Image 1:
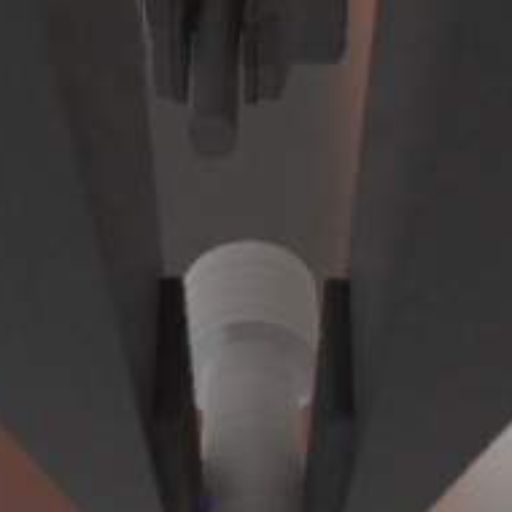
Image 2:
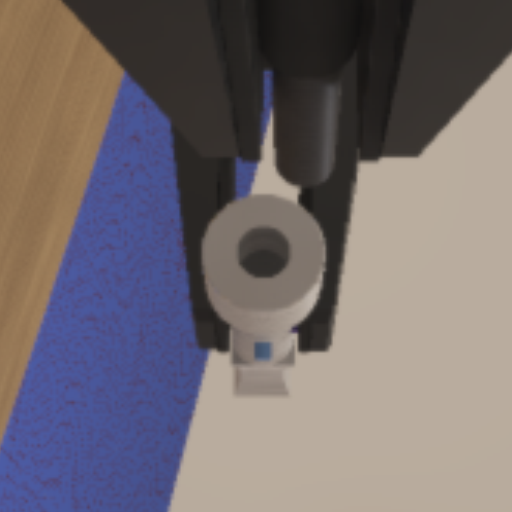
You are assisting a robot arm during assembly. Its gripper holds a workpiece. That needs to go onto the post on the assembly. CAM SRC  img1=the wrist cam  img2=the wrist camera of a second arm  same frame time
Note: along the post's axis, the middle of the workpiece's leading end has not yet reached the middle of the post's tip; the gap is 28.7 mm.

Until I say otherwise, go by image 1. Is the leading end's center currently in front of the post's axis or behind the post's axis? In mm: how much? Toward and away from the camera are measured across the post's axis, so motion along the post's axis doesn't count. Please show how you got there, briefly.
Leading end at (248, 294), post at (212, 137)
Gap along the axis ≈ 28.7 mm
Pushed straight on, it lands at (250, 152)
Its miss has a component of 12.9 px away from the viewer
Scale that way ≈ 6.5 px/mm
Offset = 12.9 / 6.5 = 2.0 mm
Answer: behind, 2.0 mm
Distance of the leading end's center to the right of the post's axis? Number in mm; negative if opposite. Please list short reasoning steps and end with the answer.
Leading end at (248, 294), post at (212, 137)
Gap along the axis ≈ 28.7 mm
Pushed straight on, it lands at (250, 152)
Its miss has a component of 37.7 px to the right
Scale that way ≈ 7.28 px/mm
Offset = 37.7 / 7.28 = 5.2 mm
Answer: 5.2
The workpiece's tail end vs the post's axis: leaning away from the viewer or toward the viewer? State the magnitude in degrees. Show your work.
If it were straight, the workpiece would be seen about 42° from end-on
It's seen about 41° from end-on
Its tail end leans 42 - 41 = 1° toward the viewer, so its leading end points away from the viewer
Answer: toward, 1 degree
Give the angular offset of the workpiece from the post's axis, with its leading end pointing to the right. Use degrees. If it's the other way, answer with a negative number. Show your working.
Leading end at (248, 294)
30 mm back along its center line: (253, 485)
If it were straight, that would be at (246, 486)
The difference has a component of 6.7 px to the right
At about 9.34 px/mm, that's 6.7 / 9.34 = 0.7 mm
Its tail end leans asin(0.7 / 30) = 1° that way, so its leading end points to the left
Answer: -1
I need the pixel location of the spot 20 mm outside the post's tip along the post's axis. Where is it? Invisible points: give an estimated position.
(208, 233)
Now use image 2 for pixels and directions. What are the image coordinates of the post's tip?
(304, 159)
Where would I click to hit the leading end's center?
(263, 252)
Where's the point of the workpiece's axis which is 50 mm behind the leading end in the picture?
(262, 332)
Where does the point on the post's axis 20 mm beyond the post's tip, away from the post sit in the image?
(302, 215)
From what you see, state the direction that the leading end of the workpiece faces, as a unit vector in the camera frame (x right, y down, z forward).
[0.04, -0.35, -0.94]
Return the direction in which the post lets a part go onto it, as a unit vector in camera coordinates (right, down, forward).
[0.01, -0.36, -0.93]
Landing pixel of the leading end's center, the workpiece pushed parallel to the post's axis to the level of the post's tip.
(258, 177)
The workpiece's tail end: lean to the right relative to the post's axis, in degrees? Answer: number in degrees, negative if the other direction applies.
-1
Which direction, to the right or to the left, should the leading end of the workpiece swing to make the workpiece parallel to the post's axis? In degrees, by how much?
left, 1 degree
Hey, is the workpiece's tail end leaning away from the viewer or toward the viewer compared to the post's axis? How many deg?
away, 1 degree
